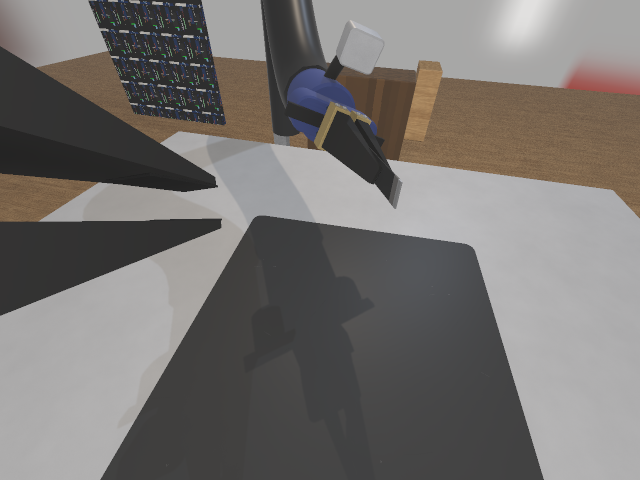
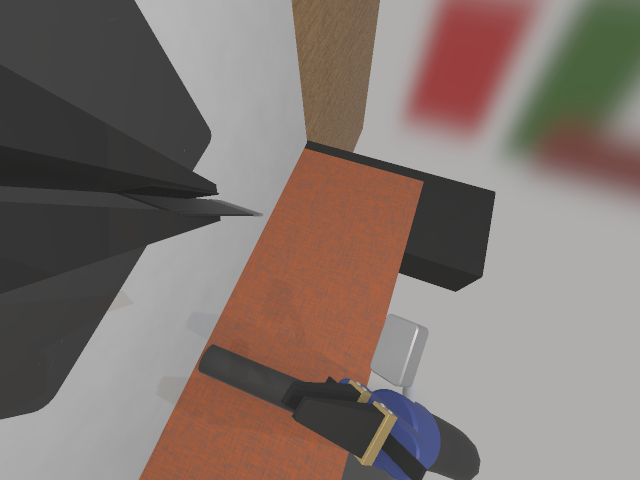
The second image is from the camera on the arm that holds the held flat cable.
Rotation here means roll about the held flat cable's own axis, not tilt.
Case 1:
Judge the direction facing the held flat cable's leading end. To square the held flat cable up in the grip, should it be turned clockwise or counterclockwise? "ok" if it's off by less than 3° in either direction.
clockwise
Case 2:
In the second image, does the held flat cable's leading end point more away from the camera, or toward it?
away
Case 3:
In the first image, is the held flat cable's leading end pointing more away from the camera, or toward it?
toward
